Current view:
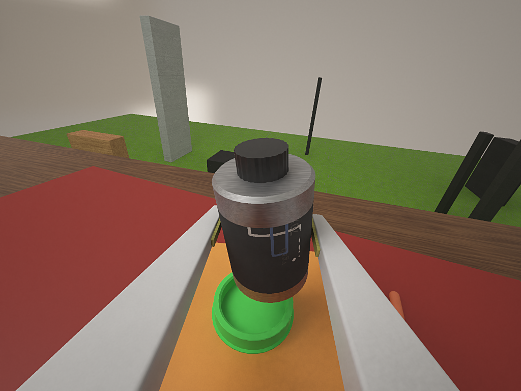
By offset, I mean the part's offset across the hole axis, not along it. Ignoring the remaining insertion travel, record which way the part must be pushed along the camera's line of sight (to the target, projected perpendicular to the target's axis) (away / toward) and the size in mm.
Away, 4.0 mm
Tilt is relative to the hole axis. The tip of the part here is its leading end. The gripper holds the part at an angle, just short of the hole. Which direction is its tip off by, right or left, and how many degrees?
Right, 7.3 degrees
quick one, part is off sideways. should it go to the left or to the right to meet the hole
to the left
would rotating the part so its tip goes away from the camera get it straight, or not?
no
